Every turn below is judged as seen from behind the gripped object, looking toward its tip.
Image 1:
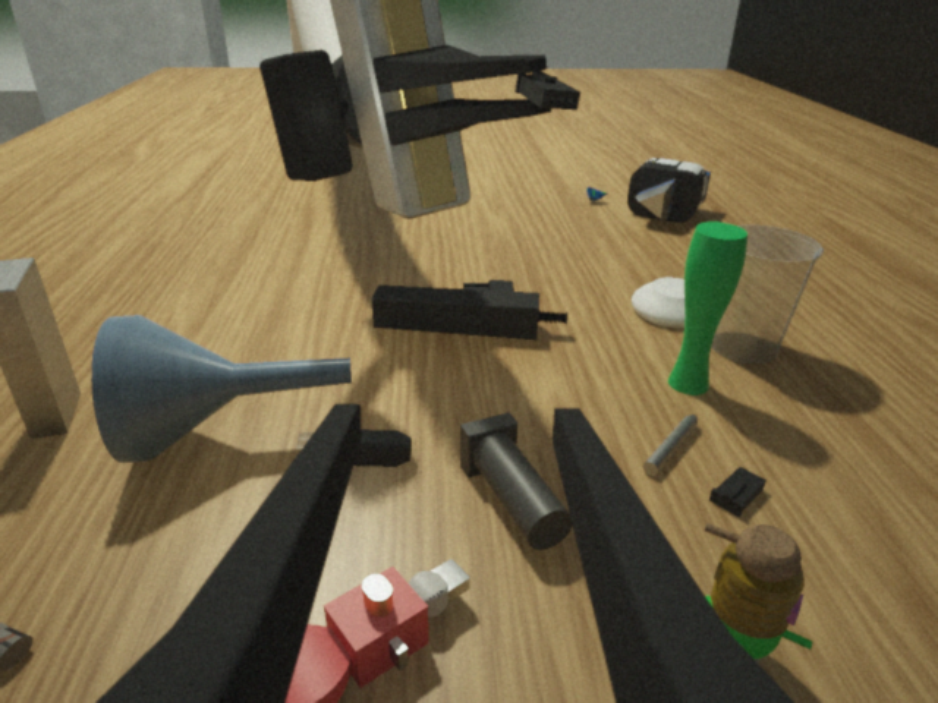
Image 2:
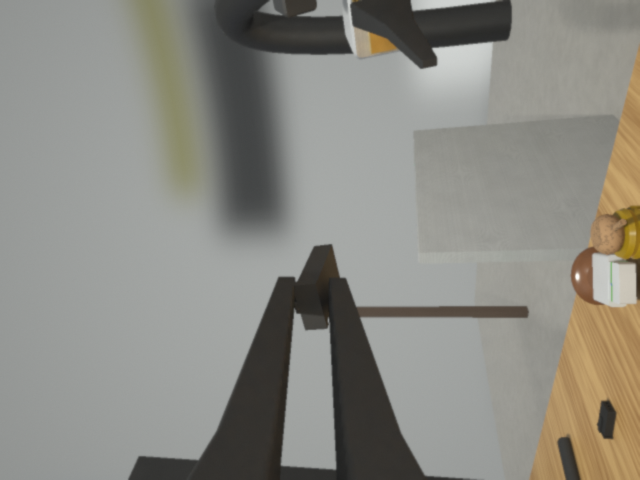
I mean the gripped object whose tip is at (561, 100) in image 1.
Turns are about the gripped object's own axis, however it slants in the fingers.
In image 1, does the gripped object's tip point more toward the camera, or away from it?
toward

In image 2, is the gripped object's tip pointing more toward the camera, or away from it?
away

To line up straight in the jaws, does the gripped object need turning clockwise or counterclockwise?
clockwise
